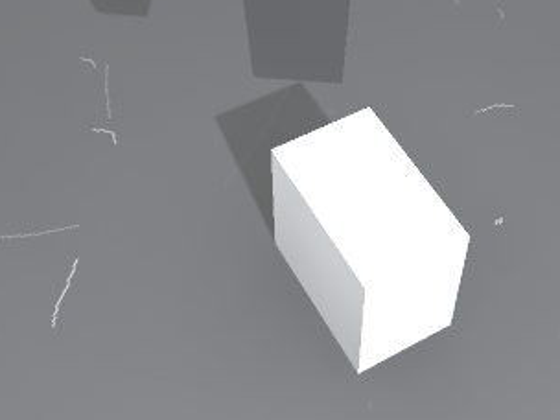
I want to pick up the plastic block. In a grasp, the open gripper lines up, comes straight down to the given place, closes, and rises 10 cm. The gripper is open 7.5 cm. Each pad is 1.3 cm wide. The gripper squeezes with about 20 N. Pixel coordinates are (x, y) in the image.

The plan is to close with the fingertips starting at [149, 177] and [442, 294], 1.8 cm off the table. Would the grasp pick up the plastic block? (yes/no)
no
